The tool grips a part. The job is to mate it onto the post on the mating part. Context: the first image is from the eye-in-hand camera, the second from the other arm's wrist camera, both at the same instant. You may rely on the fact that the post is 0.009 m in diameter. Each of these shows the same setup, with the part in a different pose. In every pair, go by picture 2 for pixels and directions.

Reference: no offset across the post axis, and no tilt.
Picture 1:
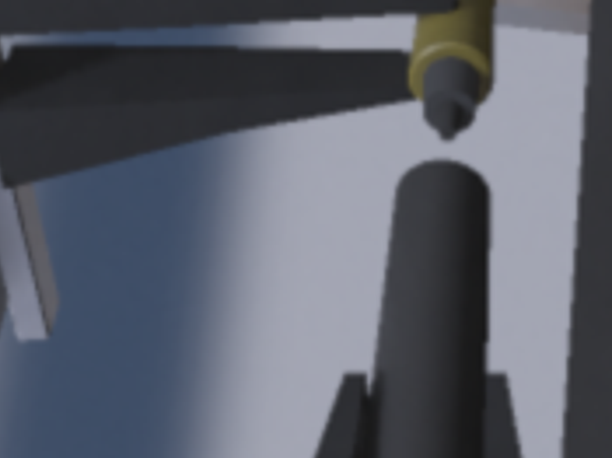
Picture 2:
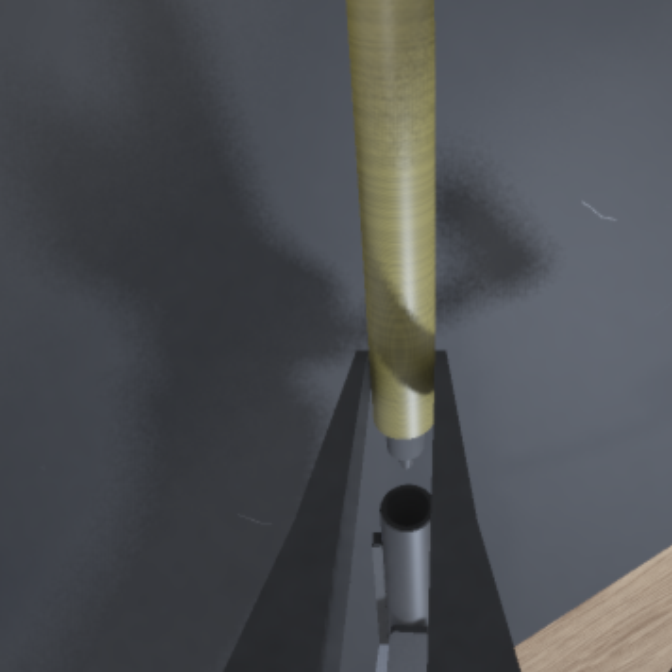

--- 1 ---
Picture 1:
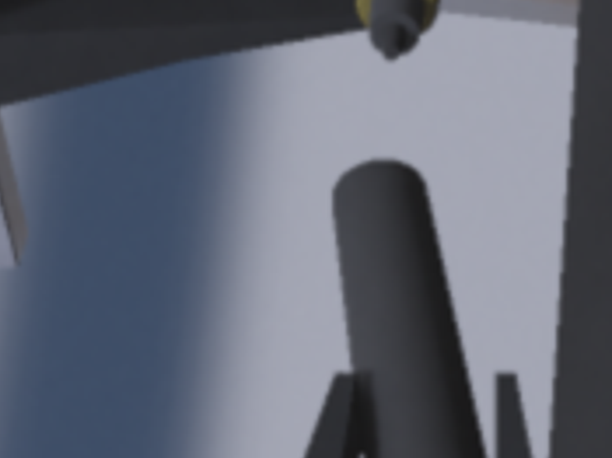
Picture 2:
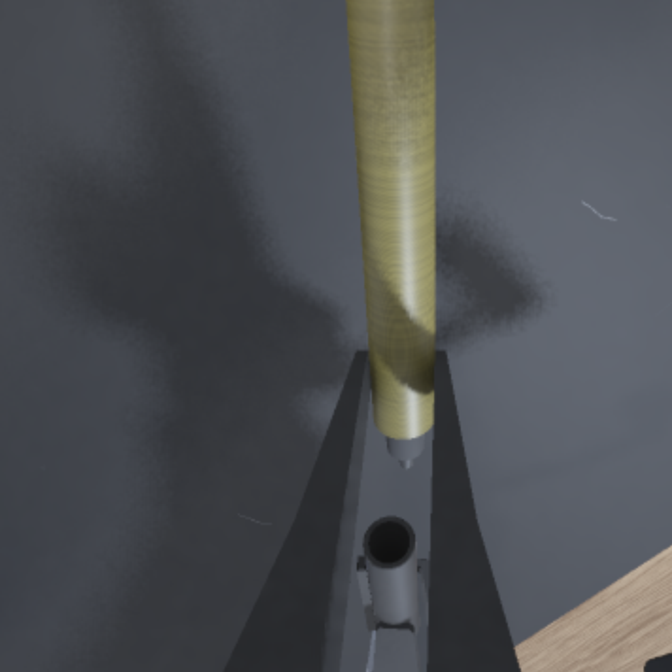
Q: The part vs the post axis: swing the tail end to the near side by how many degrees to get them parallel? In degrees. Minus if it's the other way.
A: +11
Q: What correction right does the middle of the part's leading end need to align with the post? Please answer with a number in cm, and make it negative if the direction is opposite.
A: +0.48
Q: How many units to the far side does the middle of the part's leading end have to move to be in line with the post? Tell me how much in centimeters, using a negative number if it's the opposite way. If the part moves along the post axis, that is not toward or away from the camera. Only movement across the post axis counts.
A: -0.13
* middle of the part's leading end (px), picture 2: (389, 541)
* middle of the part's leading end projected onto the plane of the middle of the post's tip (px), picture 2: (384, 461)

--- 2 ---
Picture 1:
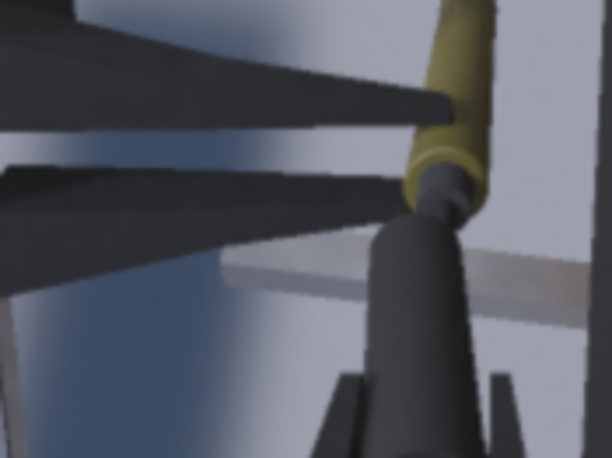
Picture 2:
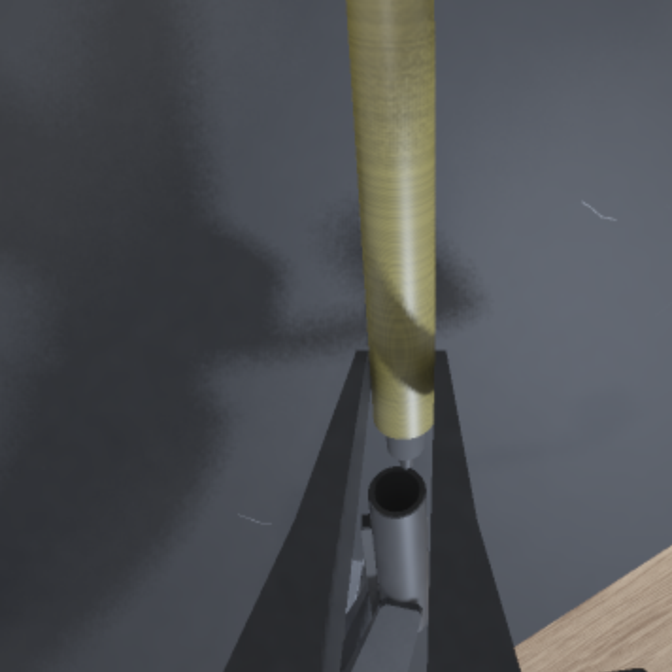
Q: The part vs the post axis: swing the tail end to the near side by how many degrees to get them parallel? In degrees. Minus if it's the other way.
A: +5
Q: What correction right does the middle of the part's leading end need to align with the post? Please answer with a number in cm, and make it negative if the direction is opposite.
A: +0.23
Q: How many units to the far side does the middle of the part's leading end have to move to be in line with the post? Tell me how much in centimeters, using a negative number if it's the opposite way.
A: +0.31
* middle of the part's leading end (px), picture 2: (397, 490)
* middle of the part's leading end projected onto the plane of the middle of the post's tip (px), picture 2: (396, 475)

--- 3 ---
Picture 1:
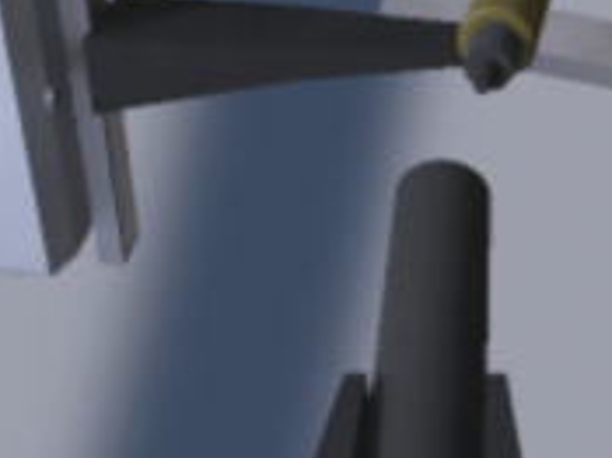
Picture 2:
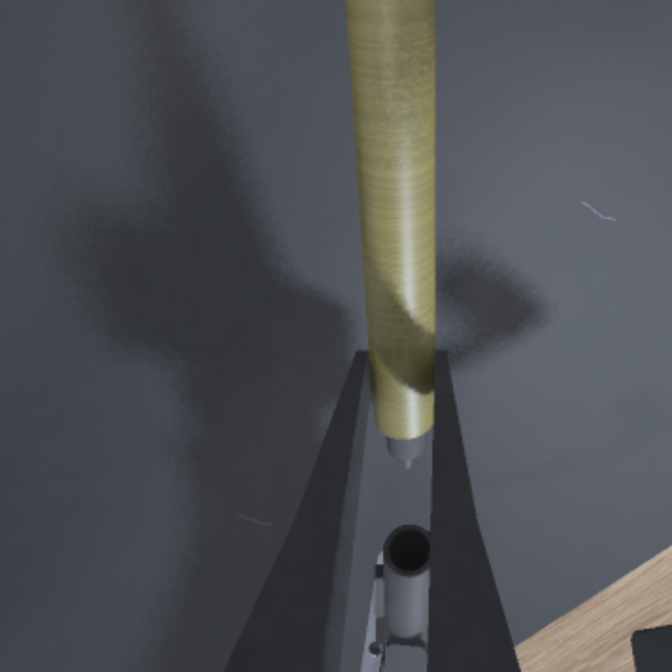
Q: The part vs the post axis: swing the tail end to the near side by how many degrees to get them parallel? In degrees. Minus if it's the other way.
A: +9
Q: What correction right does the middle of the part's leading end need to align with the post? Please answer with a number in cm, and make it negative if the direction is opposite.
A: -0.01
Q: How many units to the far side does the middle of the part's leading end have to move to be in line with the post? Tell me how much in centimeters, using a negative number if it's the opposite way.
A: +0.01
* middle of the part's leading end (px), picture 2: (409, 549)
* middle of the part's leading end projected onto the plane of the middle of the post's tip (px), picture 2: (406, 464)
